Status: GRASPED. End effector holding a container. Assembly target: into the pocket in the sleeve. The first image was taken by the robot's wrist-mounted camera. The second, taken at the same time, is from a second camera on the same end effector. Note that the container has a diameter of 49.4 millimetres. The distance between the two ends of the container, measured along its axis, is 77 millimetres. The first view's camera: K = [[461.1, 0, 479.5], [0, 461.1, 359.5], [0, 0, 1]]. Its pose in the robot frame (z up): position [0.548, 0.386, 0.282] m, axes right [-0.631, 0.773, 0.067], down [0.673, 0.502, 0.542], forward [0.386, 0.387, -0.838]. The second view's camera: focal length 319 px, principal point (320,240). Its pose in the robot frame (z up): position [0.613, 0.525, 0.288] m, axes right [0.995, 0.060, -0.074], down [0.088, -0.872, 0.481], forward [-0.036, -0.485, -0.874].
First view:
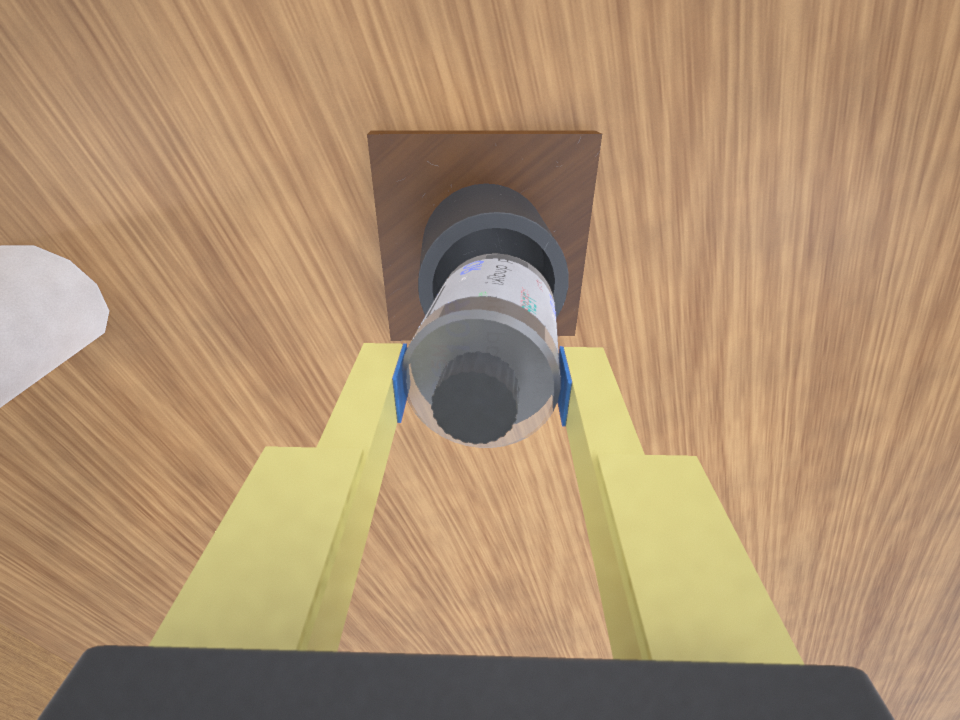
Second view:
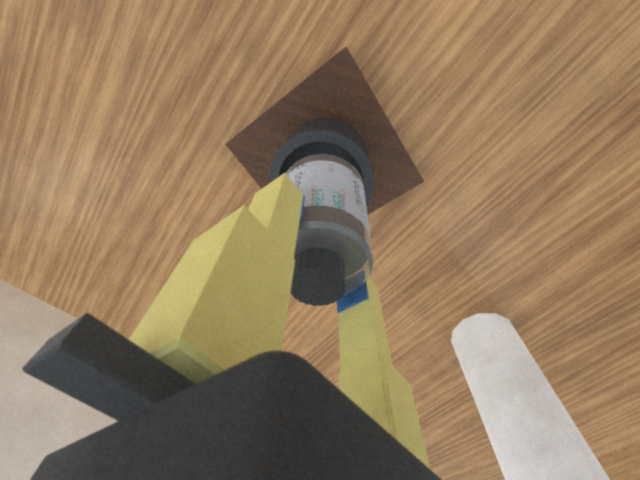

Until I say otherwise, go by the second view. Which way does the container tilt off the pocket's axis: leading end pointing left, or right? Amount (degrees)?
left, 4 degrees
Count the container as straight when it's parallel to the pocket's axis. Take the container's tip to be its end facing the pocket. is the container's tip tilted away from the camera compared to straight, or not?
no
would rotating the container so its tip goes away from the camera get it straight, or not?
yes
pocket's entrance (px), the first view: (494,289)
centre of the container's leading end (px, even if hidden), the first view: (496,309)
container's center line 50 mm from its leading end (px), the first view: (484,363)
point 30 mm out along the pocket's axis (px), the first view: (500,320)
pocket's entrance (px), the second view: (320,185)
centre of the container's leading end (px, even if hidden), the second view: (322,190)
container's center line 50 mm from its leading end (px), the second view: (319,245)
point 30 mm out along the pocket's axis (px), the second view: (316,202)
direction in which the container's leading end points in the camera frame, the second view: [0.04, -0.65, 0.76]
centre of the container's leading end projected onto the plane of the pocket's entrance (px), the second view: (324,183)
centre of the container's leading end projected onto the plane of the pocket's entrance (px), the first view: (493,295)
